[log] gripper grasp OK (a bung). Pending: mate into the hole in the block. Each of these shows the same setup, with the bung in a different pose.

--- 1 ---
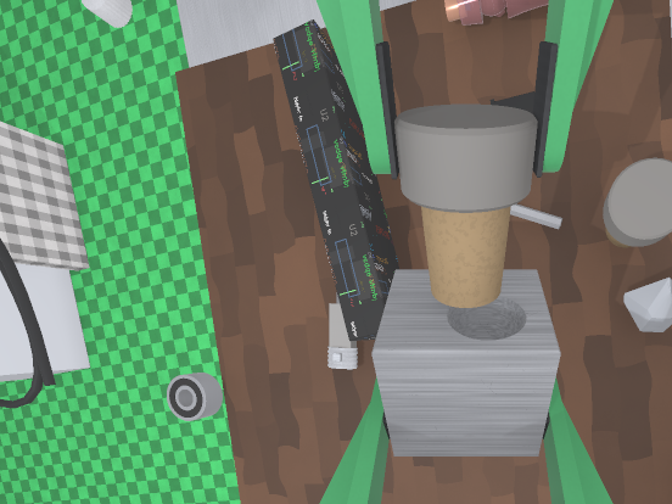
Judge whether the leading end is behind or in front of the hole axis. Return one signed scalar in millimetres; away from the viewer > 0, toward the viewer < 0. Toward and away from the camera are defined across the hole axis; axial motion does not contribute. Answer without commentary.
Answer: 5.9
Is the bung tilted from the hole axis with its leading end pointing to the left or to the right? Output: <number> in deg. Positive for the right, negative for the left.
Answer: 0
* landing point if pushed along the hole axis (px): [466, 304]

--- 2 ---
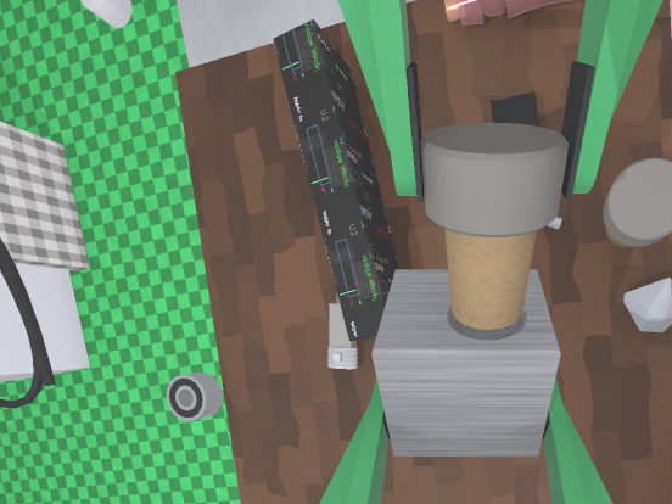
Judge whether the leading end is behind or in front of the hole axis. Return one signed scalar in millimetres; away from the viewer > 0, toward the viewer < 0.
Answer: 0.0
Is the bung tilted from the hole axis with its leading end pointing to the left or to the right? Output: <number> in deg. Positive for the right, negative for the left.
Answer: 0
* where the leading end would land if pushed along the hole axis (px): [486, 315]

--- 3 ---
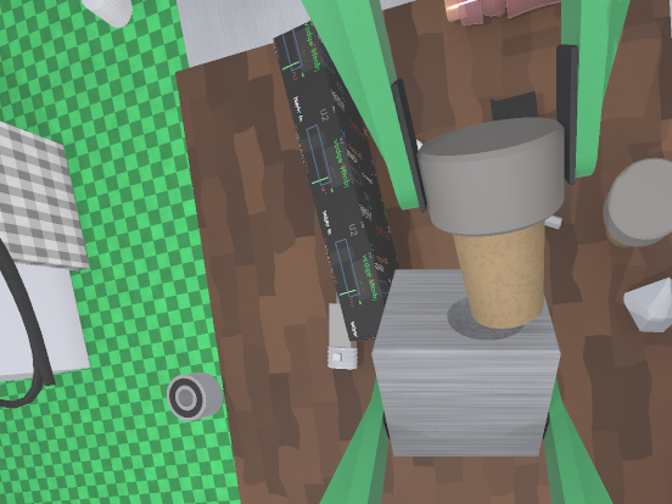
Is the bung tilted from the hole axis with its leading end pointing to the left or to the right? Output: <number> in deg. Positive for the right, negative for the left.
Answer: 9
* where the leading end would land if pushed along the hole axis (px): [505, 316]

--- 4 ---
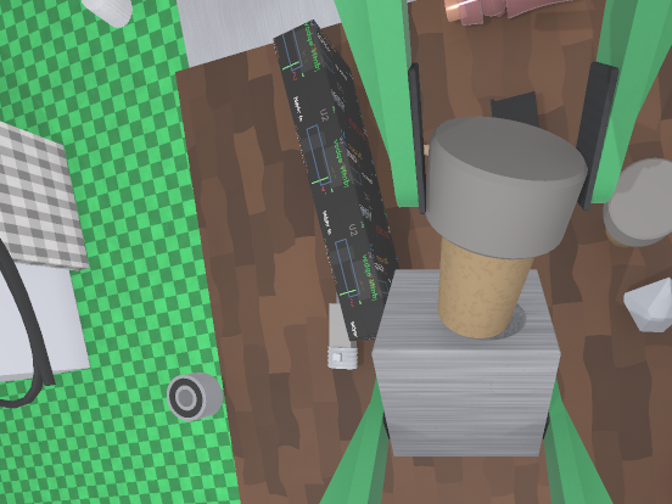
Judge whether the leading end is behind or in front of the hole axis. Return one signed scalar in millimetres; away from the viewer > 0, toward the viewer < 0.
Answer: -3.6
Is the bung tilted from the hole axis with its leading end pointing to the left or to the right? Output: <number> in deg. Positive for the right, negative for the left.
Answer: -9
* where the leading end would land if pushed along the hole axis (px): [473, 322]
